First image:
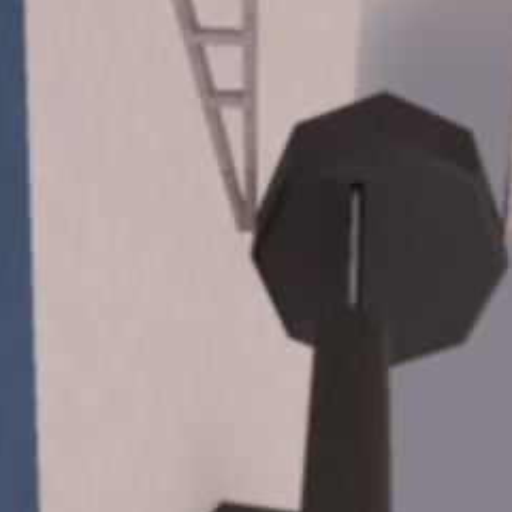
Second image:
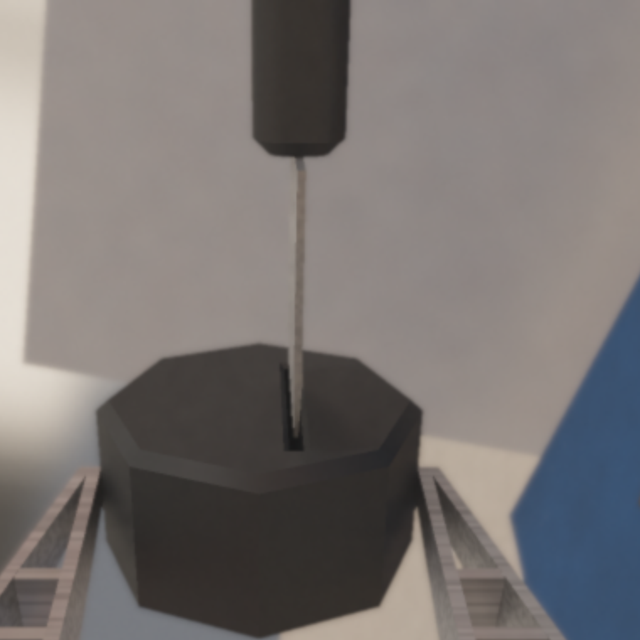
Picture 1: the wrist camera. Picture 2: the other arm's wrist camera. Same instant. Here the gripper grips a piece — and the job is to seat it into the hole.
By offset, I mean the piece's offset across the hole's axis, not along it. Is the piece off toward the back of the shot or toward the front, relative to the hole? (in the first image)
Toward the front

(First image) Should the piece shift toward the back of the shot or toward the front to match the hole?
Toward the back
